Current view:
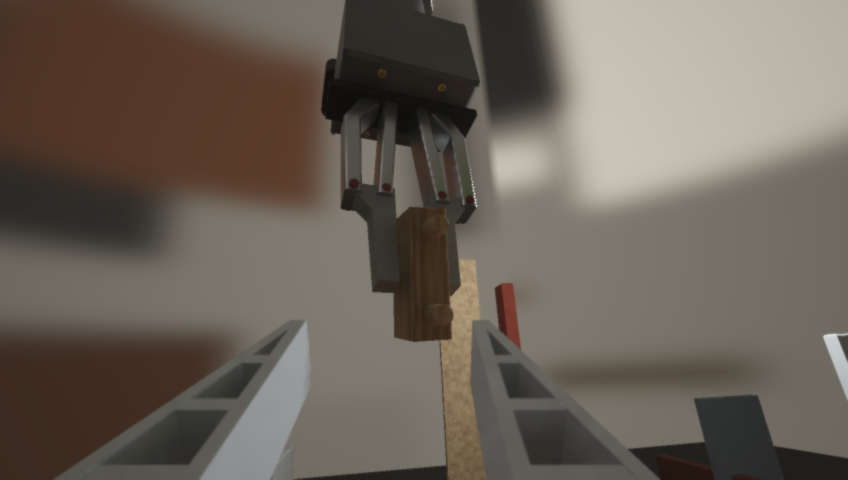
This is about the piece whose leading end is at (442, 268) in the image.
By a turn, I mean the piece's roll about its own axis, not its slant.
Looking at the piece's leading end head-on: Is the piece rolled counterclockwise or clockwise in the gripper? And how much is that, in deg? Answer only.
Counterclockwise, 4°
